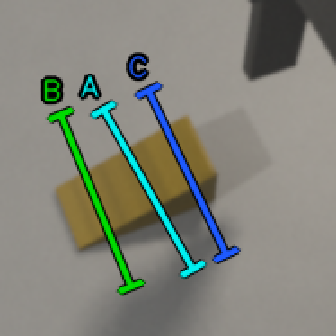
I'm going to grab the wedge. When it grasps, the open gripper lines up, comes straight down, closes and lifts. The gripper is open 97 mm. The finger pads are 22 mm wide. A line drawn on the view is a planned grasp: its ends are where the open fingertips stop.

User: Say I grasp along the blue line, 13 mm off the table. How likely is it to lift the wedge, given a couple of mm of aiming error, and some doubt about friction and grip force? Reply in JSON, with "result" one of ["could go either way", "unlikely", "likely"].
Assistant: {"result": "likely"}
